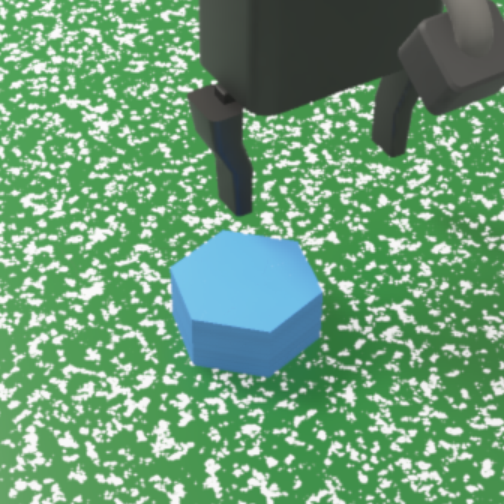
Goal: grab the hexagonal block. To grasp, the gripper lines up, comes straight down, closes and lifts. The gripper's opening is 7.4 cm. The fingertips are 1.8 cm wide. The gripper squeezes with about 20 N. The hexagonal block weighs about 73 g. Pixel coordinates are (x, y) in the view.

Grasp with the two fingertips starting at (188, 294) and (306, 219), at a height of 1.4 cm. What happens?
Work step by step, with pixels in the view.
Way in: a finger hits the hexagonal block at (187, 292).
Answer: A finger hits the hexagonal block on the way in.
